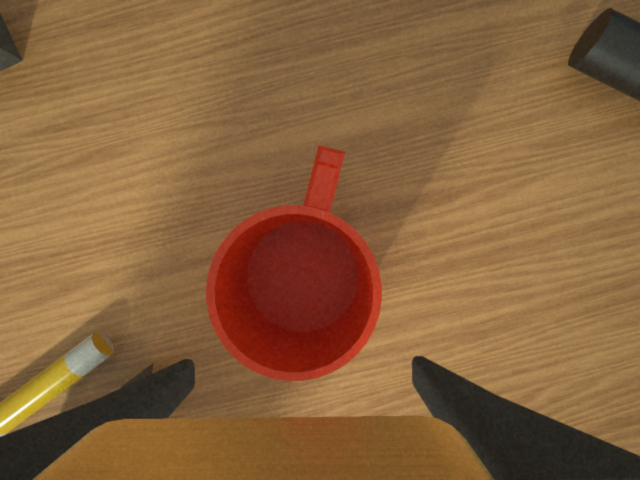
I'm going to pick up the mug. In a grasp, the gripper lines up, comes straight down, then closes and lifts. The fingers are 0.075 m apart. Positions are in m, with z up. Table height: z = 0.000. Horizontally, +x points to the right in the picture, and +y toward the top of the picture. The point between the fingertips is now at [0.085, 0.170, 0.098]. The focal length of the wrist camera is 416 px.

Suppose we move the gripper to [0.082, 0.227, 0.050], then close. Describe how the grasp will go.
It's held firmly, and lifts cleanly.
